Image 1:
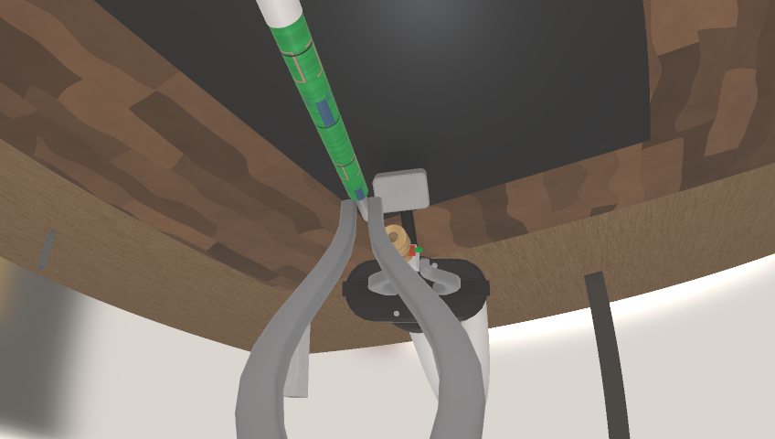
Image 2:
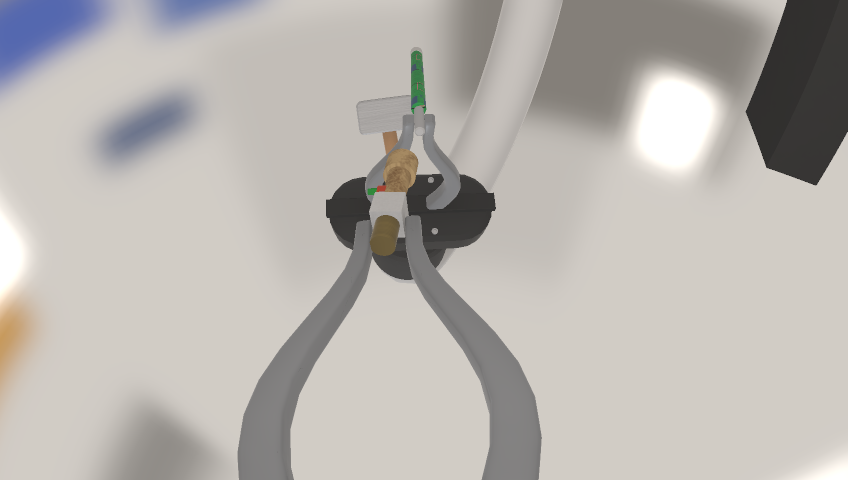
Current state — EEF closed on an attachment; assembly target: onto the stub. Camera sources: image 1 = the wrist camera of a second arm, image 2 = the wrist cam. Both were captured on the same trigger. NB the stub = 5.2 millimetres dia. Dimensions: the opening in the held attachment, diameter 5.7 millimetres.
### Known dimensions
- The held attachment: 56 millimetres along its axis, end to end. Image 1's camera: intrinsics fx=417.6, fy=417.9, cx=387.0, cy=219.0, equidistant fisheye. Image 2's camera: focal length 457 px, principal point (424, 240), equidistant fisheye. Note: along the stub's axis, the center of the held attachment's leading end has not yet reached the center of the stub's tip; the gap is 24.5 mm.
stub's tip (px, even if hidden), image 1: (369, 217)
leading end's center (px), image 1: (392, 237)
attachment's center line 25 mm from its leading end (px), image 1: (403, 251)
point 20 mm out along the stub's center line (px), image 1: (375, 232)
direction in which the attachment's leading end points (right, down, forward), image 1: [-0.25, -0.38, -0.89]
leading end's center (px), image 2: (402, 161)
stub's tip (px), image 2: (419, 132)
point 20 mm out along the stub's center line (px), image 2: (420, 152)
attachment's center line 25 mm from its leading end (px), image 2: (394, 194)
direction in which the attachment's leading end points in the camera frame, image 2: [0.10, -0.67, 0.73]
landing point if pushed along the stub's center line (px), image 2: (403, 135)
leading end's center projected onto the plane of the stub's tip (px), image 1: (386, 218)

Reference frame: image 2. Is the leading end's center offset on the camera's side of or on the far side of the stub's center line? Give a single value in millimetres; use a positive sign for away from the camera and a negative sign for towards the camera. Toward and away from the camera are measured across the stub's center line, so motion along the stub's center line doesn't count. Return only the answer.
1.8

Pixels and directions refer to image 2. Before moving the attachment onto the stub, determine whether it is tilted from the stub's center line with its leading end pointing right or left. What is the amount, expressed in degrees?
7.2 degrees right

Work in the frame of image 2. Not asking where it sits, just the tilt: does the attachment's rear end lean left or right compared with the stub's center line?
left
